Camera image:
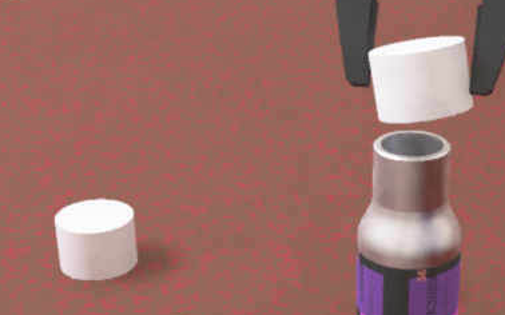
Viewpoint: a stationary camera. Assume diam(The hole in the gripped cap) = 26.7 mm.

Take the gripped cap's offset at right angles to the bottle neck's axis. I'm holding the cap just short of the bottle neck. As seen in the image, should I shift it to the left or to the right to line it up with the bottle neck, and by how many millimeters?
To the left, 4.4 mm

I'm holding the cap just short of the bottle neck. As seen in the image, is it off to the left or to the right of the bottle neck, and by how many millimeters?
To the right, 4.4 mm

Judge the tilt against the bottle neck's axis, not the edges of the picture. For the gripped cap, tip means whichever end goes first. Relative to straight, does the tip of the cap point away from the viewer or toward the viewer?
toward

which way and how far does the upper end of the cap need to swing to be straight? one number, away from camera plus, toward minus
-10°

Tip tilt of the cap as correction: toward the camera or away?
As correction, the tip should be tilted 10° away from the camera.

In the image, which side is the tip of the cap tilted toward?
Right

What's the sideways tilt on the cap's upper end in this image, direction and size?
Left, 10°

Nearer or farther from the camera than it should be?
nearer
